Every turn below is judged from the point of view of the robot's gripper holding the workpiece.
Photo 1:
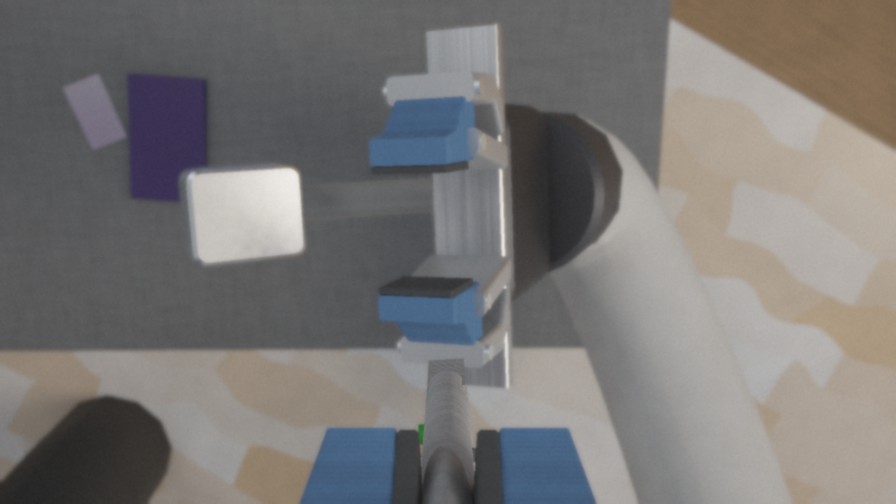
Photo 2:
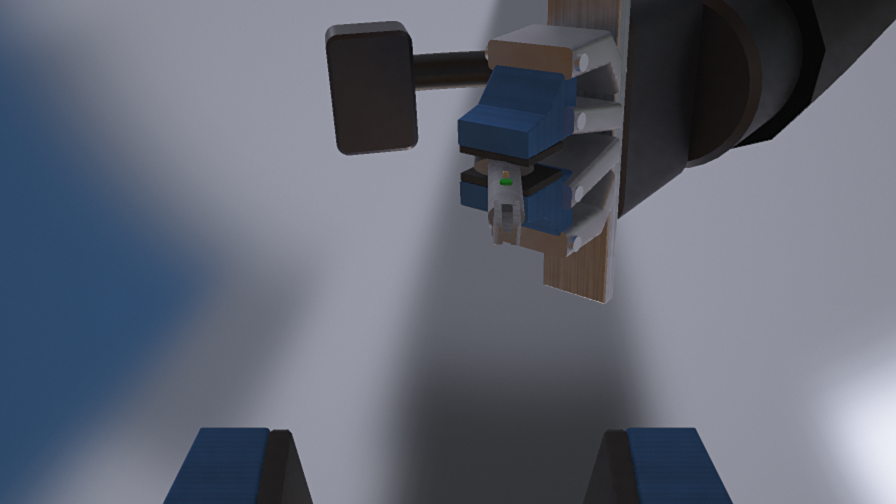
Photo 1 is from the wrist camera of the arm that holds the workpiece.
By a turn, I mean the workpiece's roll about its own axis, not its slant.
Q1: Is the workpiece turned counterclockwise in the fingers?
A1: Yes
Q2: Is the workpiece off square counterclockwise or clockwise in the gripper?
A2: Counterclockwise
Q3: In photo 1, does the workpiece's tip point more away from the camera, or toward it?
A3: Away
